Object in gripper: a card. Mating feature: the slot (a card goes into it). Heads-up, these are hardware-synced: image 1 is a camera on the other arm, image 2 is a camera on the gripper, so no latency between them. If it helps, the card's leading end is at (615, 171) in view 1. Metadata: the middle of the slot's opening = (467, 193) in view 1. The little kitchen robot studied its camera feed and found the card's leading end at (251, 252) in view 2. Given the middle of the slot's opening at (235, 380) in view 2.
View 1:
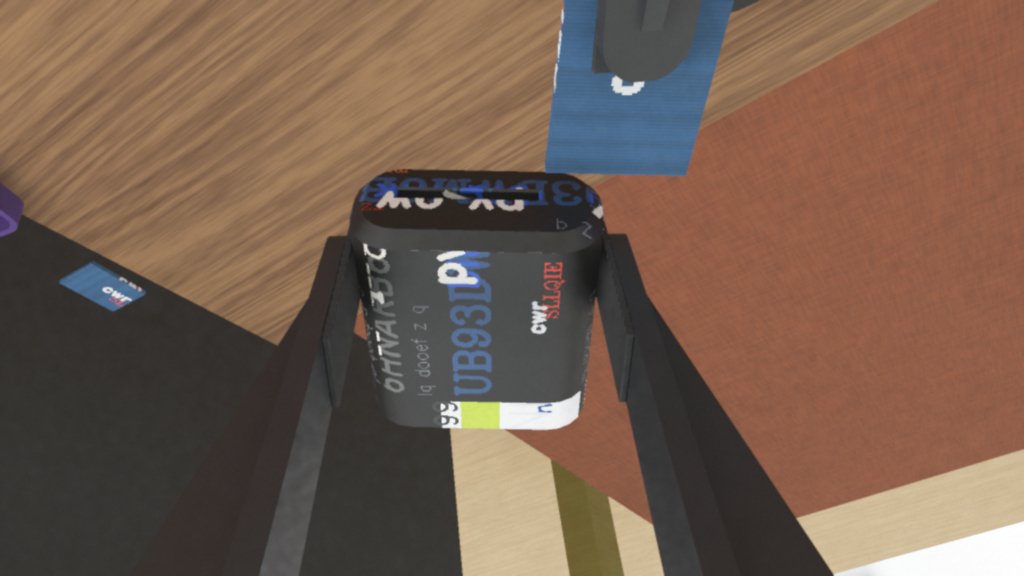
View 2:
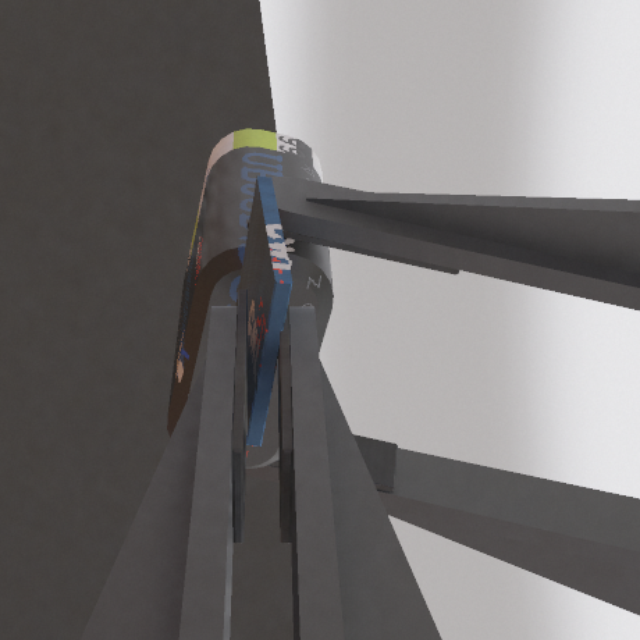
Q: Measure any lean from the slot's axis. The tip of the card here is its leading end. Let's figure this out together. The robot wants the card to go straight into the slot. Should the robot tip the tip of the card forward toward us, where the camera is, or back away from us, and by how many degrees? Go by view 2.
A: Forward toward us, 2.2 degrees.
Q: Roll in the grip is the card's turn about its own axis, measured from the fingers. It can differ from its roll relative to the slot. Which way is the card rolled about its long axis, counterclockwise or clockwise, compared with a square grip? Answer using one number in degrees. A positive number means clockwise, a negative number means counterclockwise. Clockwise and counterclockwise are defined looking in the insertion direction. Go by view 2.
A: 8.7
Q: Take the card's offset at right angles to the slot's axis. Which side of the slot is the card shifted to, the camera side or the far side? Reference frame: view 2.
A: The camera side, 25 mm.
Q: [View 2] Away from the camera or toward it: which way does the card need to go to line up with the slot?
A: away
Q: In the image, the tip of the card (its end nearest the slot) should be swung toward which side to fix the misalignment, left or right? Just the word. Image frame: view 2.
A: right
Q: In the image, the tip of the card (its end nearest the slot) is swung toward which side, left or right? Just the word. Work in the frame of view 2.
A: left
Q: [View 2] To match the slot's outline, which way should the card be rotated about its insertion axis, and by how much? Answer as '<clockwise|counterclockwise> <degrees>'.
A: clockwise 3.4
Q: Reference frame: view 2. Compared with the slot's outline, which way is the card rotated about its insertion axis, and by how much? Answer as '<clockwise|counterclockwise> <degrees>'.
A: counterclockwise 3.4
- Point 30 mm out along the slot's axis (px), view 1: (462, 26)
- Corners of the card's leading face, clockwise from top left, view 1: (544, 165), (683, 169), (685, 176), (545, 173)
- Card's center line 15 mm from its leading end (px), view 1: (629, 95)
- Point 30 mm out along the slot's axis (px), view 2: (230, 501)
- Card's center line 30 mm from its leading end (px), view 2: (266, 359)
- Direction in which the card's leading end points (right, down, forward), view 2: [-0.09, -0.55, 0.83]
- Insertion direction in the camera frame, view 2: [-0.01, -0.58, 0.81]
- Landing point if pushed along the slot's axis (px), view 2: (251, 242)
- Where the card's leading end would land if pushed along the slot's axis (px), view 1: (613, 187)
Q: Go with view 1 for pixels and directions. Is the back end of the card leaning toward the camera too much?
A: Yes
